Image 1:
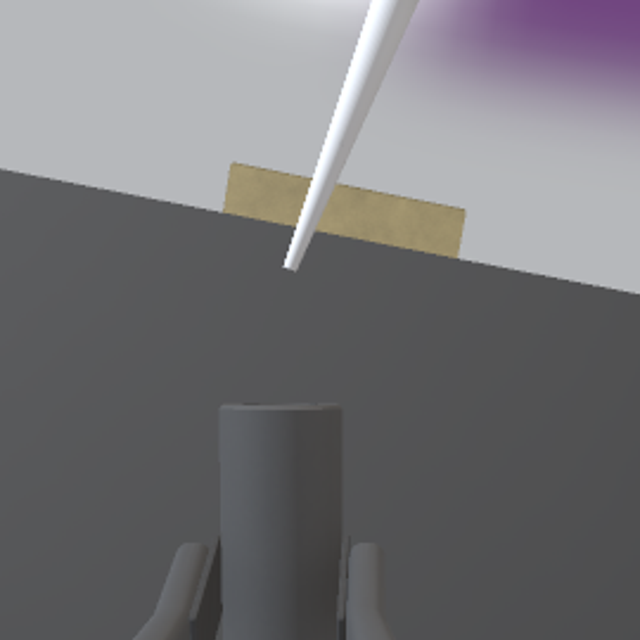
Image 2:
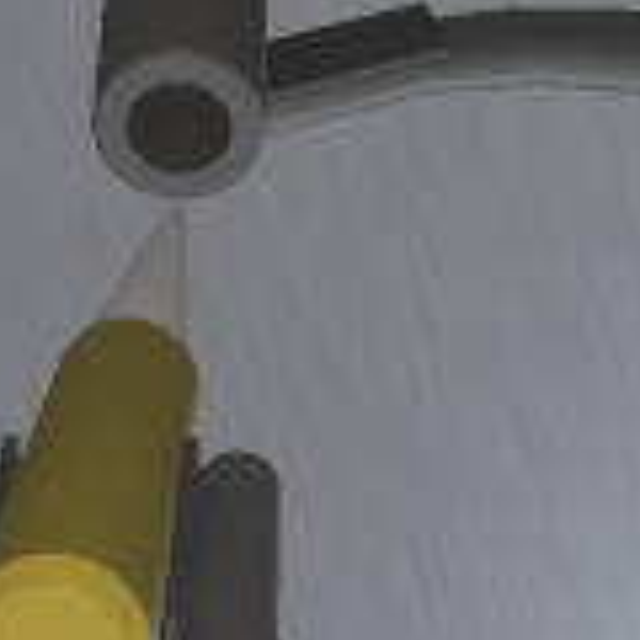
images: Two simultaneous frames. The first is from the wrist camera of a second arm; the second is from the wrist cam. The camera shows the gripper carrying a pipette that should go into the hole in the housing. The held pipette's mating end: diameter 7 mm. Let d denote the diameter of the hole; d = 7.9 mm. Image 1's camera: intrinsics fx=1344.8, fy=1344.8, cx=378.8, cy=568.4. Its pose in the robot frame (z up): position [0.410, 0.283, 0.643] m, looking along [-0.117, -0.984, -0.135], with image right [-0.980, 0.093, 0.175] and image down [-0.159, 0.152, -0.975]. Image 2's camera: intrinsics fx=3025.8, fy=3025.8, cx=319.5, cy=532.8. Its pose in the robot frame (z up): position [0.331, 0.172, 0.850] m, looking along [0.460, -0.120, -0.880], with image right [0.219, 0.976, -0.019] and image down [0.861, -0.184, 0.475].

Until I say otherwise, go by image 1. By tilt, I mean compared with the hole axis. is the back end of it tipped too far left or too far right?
right

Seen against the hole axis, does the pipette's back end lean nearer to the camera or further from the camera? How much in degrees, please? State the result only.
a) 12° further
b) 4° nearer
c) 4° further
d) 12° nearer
b

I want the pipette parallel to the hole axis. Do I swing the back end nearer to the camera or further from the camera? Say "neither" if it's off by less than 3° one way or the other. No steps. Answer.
further

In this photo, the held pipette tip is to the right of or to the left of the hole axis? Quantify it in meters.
right, 0.001 m

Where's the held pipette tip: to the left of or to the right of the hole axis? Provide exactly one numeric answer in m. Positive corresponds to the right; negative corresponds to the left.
0.001
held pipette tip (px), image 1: (289,269)
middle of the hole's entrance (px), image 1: (280,404)
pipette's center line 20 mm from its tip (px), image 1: (363,81)
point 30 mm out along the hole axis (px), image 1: (277,108)
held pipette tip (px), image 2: (176,215)
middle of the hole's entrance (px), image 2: (178,128)
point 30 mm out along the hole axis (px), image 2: (166,360)
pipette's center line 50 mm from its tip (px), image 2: (132,372)
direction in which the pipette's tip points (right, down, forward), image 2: [0.00, -0.27, 0.96]
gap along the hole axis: 0.014 m
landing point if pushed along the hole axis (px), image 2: (181,114)
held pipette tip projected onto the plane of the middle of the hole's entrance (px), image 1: (291,404)

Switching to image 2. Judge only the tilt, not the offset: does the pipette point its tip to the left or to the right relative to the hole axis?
right
